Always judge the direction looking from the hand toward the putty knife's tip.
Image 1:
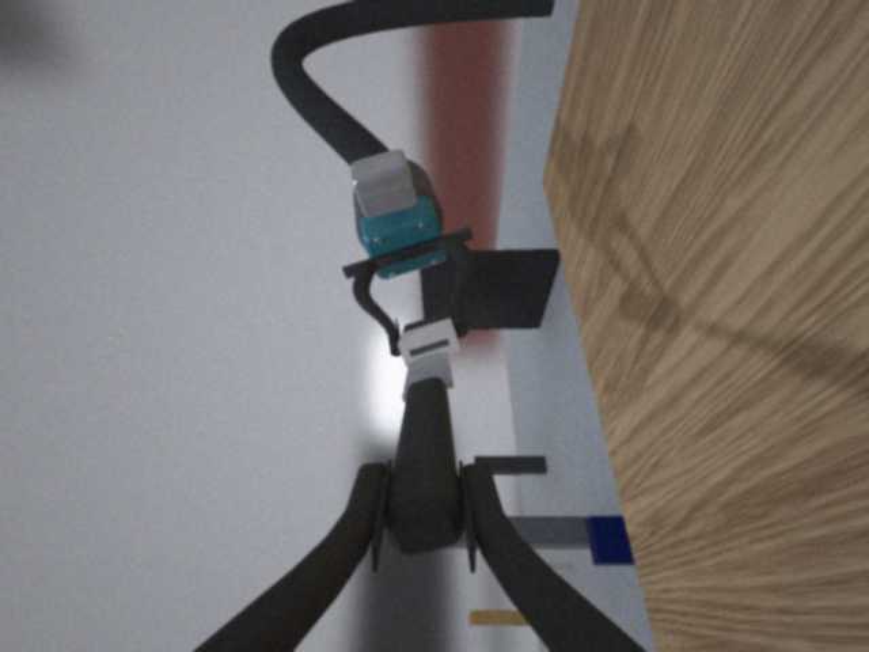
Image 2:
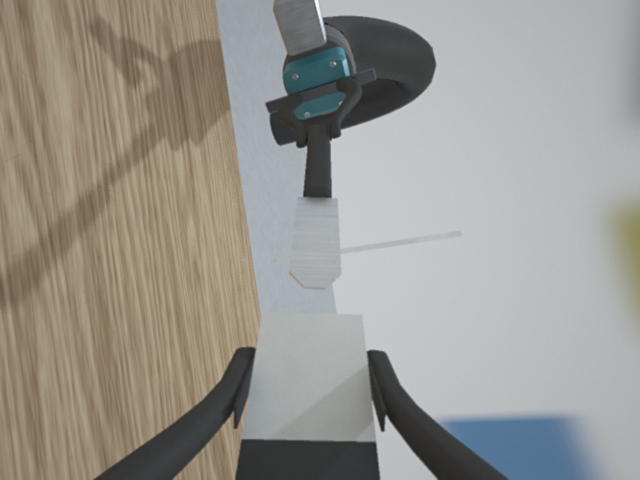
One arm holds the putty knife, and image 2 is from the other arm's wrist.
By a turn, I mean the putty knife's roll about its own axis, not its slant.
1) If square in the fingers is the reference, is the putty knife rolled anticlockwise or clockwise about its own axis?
Anticlockwise

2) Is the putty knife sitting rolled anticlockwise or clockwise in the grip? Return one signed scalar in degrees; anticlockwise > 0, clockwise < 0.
18.2
